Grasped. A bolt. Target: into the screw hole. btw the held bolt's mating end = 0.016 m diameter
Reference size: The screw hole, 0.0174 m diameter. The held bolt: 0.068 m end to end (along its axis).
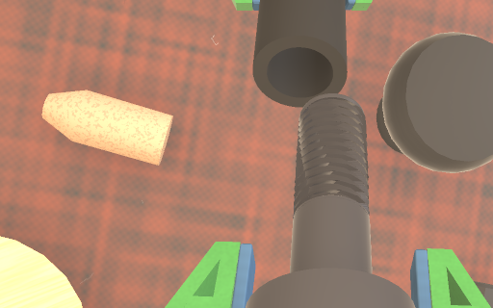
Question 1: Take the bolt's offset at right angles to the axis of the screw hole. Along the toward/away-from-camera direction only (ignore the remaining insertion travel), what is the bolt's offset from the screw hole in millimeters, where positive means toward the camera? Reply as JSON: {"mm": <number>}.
{"mm": 4.5}

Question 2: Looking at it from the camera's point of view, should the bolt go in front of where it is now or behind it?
behind

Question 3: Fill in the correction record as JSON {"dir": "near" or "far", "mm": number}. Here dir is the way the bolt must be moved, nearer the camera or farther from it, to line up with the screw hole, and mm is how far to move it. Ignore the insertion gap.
{"dir": "far", "mm": 4.5}

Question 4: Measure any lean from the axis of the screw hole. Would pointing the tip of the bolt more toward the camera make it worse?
No

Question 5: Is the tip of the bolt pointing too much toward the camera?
No

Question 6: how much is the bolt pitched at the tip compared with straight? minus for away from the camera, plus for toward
-5.3°

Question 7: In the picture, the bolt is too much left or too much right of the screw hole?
Too much right
